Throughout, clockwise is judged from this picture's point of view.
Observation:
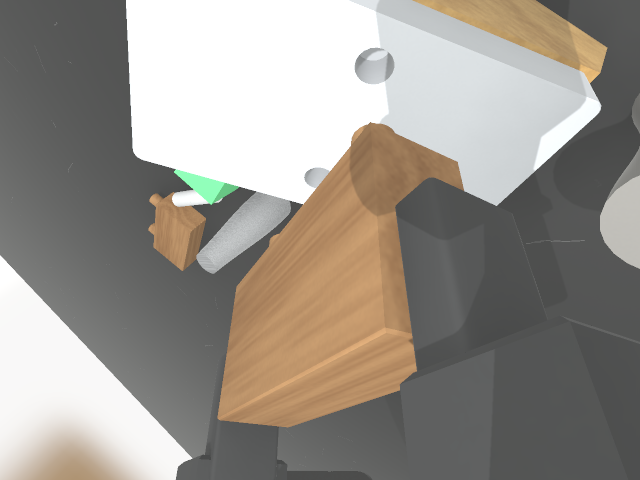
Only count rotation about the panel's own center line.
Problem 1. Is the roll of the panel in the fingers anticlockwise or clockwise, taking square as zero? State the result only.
Anticlockwise
